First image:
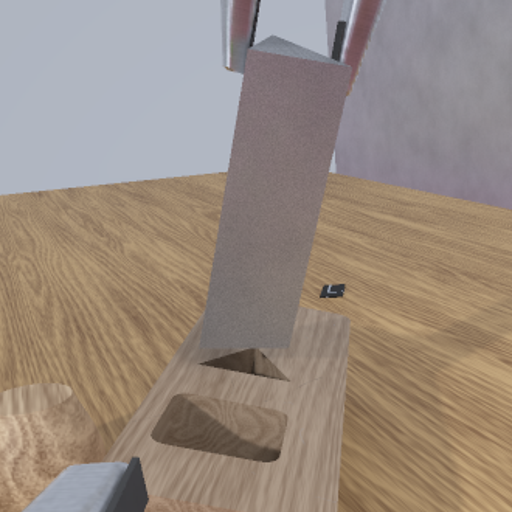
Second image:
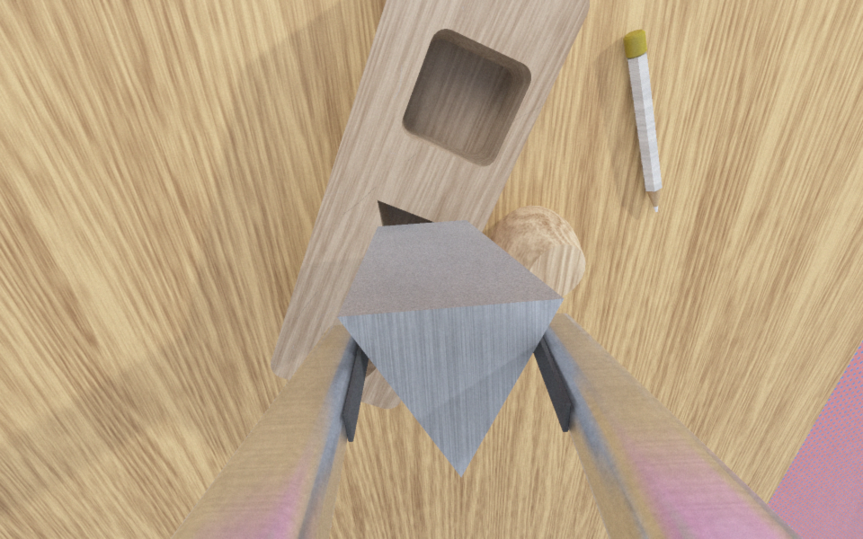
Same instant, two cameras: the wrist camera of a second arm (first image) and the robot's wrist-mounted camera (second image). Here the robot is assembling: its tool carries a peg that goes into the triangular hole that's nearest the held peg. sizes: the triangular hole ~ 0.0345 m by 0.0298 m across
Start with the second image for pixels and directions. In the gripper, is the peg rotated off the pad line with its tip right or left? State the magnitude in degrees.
3° left
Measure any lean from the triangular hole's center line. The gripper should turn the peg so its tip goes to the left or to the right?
So the tip goes to the right.
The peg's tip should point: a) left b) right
b
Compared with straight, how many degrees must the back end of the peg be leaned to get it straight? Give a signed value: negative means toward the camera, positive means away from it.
+10°
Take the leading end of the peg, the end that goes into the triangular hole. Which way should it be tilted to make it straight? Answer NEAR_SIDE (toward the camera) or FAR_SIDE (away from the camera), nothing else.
NEAR_SIDE
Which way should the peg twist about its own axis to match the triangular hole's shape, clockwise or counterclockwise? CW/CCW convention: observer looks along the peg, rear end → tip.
Clockwise
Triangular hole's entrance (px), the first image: [248, 363]
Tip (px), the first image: [237, 334]
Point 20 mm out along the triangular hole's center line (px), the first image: [257, 313]
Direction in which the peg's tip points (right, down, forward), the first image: [-0.24, 0.84, 0.48]
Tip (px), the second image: [423, 248]
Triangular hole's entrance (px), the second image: [409, 237]
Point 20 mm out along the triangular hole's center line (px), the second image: [408, 255]
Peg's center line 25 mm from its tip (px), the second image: [427, 262]
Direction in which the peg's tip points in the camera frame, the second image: [-0.05, -0.23, 0.97]
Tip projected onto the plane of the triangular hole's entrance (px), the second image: [423, 238]
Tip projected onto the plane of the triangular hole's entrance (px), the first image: [233, 362]
